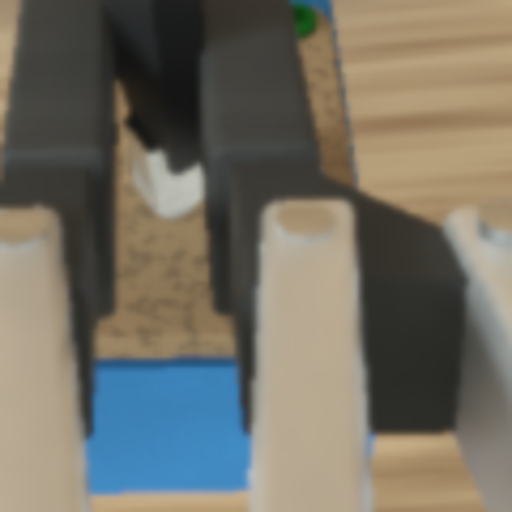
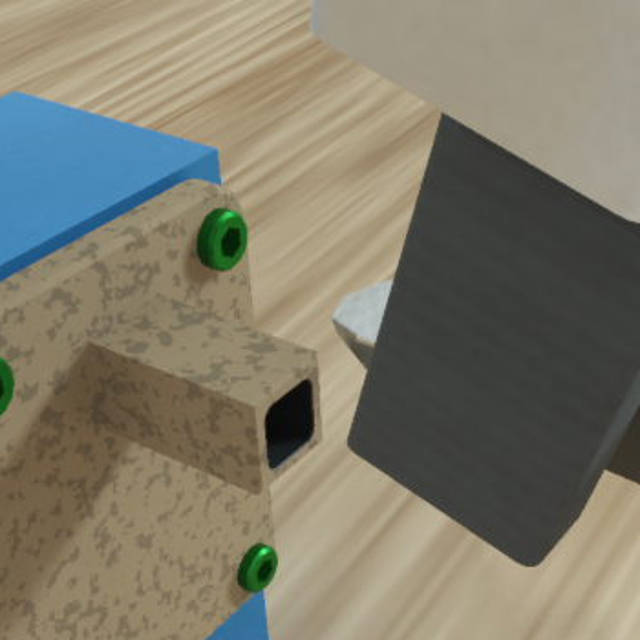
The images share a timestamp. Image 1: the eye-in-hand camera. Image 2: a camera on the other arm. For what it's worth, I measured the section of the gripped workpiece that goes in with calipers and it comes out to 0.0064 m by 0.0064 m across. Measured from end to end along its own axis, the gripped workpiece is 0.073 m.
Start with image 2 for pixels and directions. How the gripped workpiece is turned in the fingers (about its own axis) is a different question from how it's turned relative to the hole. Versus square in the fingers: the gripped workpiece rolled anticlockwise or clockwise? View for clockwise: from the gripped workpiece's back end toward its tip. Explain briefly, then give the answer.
Across its tip, its midline runs from (334, 327) to (349, 302)
Square in the fingers, that would run from (333, 322) to (349, 308)
So it's rolled about 26° anticlockwise
So: anticlockwise
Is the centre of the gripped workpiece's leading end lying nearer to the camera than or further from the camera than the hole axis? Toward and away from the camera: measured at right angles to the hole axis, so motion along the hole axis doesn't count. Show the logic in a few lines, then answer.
Image 2: tip at (341, 315), hole at (290, 424)
Image 1: tip at (174, 207), hole at (169, 146)
Let g be the gap along the axis, d the offset away from image 2's camera, and s the offset downward in image 2
s ≈ -11.0 mm
In image 2 it looks 0.7 mm out along the axis: 0.85 g + 0.52 d + 0.03 s = 0.7
In image 1 it looks 0.4 mm across the axis (right is positive): -0.78 d + 0.63 s = 0.4
Solving: g = 7.0 mm, d = -9.4 mm
So: nearer
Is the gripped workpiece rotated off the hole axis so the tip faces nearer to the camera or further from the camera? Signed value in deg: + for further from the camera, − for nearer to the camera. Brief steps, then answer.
If it were straight, the gripped workpiece would be seen about 59° from end-on
It's seen about 65° from end-on
Its back end leans 65 - 59 = 6° further from the camera, so its tip points nearer to the camera
So: -6
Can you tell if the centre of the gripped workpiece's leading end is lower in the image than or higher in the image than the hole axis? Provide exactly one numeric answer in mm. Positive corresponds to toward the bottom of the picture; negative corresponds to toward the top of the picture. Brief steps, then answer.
Tip at (341, 315), hole at (290, 424)
Gap along the axis ≈ 6.9 mm
Pushed straight in, it lands at (278, 293)
Its miss has a component of 118.8 px toward the top of the picture
Scale that way ≈ 10.83 px/mm
Offset = 118.8 / 10.83 = 11.0 mm
So: -11.0
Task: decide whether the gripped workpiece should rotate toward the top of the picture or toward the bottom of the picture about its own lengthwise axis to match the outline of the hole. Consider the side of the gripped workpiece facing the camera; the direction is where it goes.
up
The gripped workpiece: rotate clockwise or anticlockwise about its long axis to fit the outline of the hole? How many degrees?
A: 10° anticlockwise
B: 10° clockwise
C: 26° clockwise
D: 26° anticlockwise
C
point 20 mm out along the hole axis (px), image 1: (166, 27)
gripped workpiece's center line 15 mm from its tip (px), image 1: (160, 111)
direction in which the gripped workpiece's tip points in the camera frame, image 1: [0.13, 0.75, 0.65]
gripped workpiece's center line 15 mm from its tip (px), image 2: (498, 366)
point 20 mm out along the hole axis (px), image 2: (468, 494)
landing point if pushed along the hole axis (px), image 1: (175, 246)
